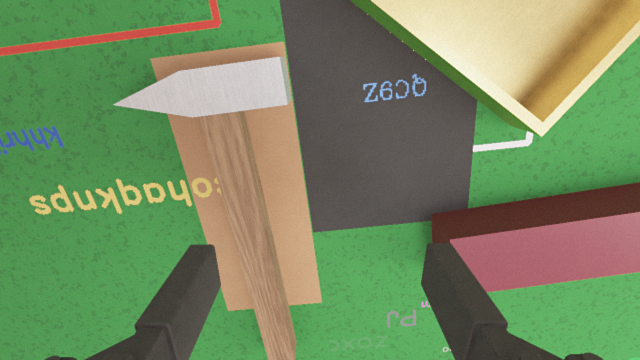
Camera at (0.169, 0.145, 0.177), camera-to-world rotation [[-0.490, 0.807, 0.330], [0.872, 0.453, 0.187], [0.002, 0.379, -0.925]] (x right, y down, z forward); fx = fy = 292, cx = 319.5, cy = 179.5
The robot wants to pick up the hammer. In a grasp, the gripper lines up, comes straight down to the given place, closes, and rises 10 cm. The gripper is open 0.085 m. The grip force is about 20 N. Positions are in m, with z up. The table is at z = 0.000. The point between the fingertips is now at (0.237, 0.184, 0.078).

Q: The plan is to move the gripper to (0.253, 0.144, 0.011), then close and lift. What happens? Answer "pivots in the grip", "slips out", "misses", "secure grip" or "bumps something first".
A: secure grip

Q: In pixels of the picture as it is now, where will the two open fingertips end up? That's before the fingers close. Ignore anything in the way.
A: (182, 187) and (319, 186)

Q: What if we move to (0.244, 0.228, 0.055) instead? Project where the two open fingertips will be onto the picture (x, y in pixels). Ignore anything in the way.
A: (306, 279) and (469, 278)

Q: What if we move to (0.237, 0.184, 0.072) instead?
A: (222, 256) and (418, 255)

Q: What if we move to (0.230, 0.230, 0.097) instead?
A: (325, 333) and (550, 331)

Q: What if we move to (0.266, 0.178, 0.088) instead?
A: (169, 324) and (376, 323)
